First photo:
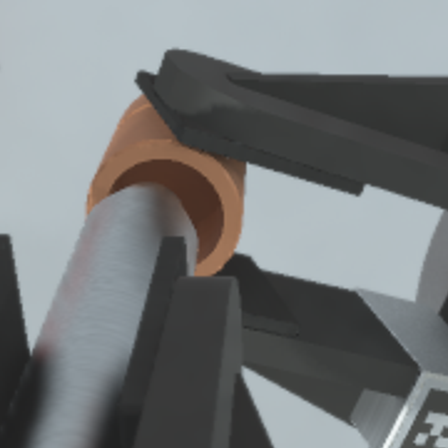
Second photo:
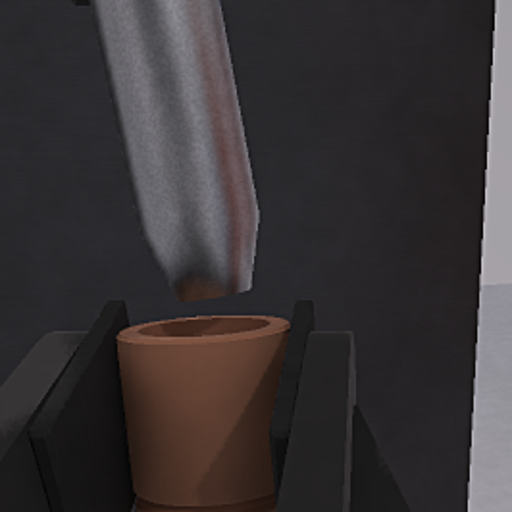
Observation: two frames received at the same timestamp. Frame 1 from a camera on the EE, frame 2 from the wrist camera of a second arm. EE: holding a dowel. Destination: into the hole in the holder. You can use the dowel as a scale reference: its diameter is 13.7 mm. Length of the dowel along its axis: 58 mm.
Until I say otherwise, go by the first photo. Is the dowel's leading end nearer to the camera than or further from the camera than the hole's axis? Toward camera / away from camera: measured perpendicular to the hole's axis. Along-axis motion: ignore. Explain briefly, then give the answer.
The first photo: tip at (149, 213), hole at (164, 217)
The second photo: tip at (214, 294), hole at (205, 326)
Let g be the gap along the axis, d the offset away from the first photo's camera, and s the offset to the right in the first photo
s ≈ -1.9 mm
In the first photo it looks 0.1 mm out along the axis: 0.35 g + 0.94 d + 0.02 s = 0.1
In the second photo it looks 3.6 mm out along the axis: 0.99 g + 0.02 d - 0.13 s = 3.6
Solving: g = 3.4 mm, d = -1.1 mm
Answer: nearer
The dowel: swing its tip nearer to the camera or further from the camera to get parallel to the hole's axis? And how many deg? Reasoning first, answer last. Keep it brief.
If it were straight, the dowel would be seen about 20° from end-on
It's seen about 27° from end-on
Its back end leans 27 - 20 = 7° further from the camera, so its tip points nearer to the camera
Answer: further, 7°
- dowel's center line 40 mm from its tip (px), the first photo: (93, 399)
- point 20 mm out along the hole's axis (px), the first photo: (149, 278)
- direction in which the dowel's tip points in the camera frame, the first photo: [0.00, -0.57, 0.82]
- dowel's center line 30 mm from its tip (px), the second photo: (160, 24)
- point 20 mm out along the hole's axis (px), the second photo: (189, 147)
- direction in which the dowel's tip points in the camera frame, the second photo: [0.15, 0.96, 0.23]
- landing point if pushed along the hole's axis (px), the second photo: (217, 323)
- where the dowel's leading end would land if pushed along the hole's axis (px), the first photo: (152, 204)
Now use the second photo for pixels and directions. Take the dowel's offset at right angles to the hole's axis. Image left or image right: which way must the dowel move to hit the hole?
Image left
